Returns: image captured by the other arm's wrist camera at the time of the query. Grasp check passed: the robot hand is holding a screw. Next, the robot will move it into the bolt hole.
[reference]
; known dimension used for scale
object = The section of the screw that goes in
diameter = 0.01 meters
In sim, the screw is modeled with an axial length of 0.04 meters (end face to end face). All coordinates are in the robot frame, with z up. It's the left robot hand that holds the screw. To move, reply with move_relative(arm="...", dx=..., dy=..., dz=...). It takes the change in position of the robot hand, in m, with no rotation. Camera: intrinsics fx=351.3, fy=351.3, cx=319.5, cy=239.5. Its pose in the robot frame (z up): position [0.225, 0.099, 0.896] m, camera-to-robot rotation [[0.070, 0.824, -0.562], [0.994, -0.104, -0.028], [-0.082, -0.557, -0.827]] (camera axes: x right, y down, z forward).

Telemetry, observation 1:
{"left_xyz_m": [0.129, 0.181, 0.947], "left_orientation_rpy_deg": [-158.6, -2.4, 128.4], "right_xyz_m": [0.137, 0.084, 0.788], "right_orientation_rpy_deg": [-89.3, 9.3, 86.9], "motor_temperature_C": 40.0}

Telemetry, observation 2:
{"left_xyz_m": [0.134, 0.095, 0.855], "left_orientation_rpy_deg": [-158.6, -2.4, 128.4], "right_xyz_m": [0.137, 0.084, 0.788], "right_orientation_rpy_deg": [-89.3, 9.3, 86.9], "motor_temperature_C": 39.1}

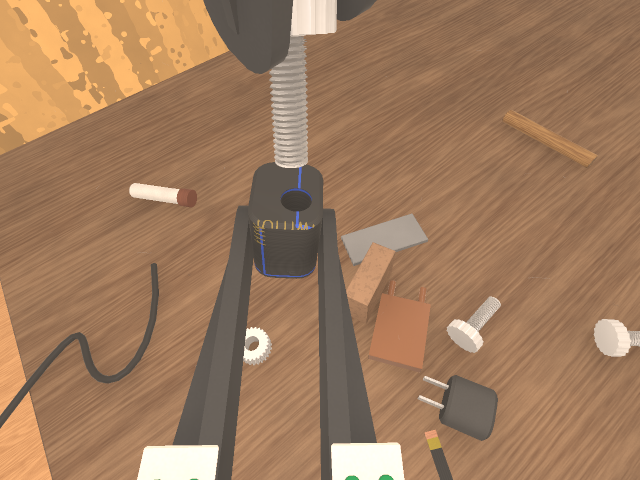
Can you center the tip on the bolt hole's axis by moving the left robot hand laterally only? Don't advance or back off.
move_relative(arm="left", dx=-0.003, dy=0.002, dz=0.000)
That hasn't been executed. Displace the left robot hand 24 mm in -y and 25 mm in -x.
move_relative(arm="left", dx=-0.025, dy=-0.024, dz=0.000)
